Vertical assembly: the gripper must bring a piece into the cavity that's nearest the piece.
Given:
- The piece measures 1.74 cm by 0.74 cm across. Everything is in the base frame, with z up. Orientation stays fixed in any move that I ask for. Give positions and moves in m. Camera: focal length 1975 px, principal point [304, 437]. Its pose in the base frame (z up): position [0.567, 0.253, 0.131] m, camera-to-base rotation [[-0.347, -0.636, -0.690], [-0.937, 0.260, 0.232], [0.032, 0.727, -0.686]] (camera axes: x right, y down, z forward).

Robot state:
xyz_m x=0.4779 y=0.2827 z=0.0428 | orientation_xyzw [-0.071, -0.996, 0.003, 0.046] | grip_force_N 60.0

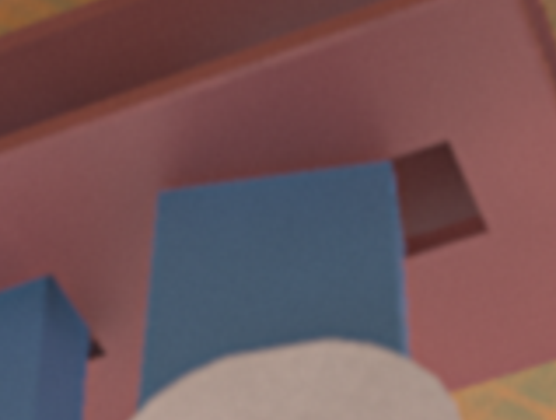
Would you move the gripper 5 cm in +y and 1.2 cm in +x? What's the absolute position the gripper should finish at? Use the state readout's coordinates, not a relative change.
x=0.4899 y=0.3327 z=0.0428
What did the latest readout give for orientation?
[-0.071, -0.996, 0.003, 0.046]
